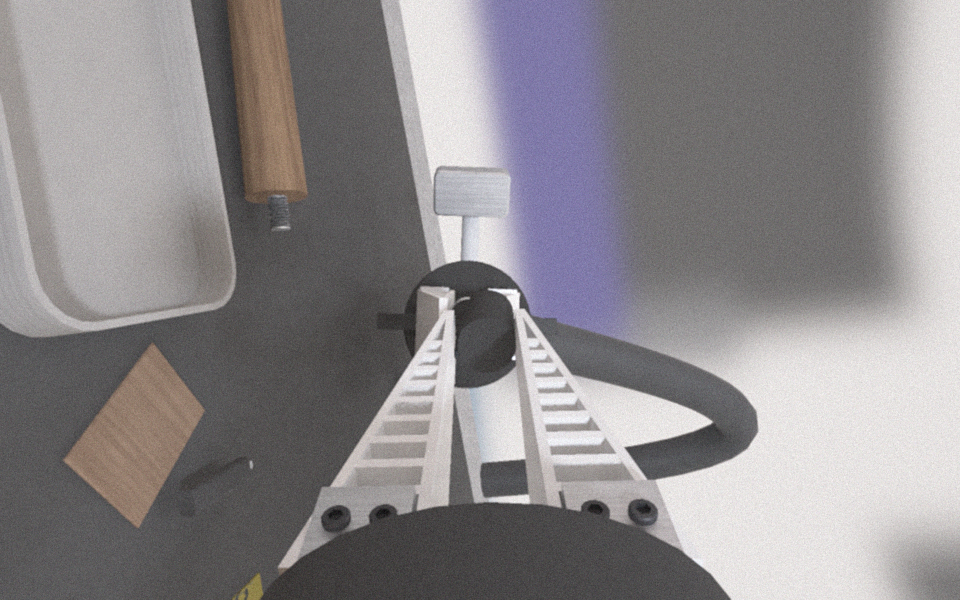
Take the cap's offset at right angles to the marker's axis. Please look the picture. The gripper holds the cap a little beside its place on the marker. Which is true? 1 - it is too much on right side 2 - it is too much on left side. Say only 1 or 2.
1
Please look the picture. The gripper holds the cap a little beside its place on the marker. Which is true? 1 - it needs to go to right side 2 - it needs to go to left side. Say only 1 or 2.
2
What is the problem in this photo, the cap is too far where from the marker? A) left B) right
B
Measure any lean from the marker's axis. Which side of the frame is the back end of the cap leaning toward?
Left
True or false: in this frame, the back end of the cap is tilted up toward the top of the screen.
False
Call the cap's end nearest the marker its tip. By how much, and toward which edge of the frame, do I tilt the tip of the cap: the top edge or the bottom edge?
20° toward the bottom edge
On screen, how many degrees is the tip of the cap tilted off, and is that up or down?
20°, up
